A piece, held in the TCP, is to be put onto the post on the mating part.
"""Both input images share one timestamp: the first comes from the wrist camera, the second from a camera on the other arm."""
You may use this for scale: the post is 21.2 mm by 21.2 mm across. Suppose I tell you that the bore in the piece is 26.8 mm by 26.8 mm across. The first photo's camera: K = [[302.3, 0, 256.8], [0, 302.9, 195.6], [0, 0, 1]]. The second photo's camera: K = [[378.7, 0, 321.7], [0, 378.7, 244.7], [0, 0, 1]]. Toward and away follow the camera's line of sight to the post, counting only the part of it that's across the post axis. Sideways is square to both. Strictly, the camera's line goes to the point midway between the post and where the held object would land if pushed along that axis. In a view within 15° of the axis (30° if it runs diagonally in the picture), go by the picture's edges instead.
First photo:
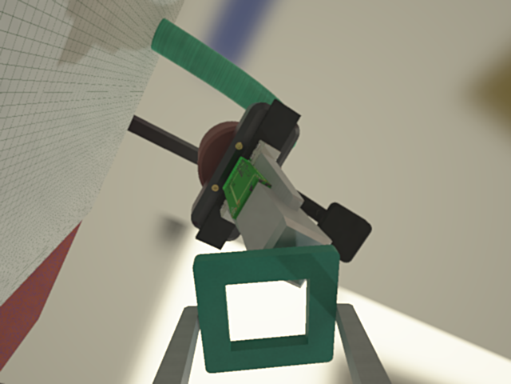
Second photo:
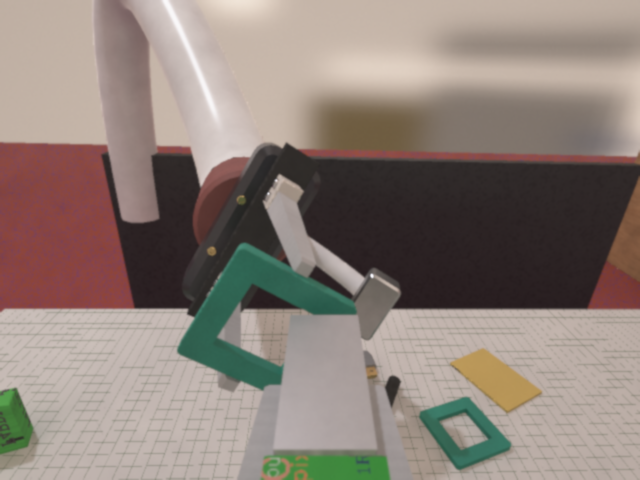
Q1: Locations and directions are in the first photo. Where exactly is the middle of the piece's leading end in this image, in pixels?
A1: (267, 306)

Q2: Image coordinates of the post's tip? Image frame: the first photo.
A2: (294, 256)

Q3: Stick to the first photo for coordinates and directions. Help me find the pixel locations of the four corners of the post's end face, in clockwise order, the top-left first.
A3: (286, 225), (327, 246), (300, 285), (260, 267)

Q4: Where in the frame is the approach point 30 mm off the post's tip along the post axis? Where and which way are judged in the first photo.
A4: (329, 313)

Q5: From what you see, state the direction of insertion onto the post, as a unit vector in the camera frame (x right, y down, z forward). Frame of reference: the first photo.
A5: [-0.18, -0.29, 0.94]

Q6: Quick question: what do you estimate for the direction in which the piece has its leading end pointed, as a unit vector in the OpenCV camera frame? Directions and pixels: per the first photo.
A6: [-0.08, -0.34, 0.94]

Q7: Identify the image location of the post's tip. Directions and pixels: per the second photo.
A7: (324, 337)

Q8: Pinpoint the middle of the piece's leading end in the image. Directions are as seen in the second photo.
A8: (267, 331)

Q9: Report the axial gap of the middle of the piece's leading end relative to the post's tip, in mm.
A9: 3.4 mm

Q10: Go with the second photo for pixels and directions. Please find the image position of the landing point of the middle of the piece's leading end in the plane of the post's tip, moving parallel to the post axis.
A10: (265, 338)

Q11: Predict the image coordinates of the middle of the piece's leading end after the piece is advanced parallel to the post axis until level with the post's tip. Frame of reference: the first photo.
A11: (265, 300)

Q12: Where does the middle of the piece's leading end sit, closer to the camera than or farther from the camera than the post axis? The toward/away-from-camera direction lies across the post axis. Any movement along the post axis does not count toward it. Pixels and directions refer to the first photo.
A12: Farther

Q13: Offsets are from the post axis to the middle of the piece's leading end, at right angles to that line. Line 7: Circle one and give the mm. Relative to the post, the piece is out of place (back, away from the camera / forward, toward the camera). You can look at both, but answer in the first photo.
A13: Back, away from the camera, 11.3 mm

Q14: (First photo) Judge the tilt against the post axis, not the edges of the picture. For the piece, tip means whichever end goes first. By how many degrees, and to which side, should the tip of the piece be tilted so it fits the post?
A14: 6° to the left

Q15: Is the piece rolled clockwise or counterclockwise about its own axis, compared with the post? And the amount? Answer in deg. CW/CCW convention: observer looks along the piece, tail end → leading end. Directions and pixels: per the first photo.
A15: Counterclockwise, 34 degrees

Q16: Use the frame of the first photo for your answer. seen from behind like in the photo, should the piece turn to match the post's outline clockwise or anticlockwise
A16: clockwise

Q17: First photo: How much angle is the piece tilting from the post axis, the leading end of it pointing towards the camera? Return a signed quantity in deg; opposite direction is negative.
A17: 0

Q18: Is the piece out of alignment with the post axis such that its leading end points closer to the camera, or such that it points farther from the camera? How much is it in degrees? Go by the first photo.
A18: 0 degrees

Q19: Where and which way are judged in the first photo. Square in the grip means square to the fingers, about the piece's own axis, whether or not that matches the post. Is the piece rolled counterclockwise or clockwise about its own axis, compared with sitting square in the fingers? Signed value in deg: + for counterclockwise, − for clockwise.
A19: 0
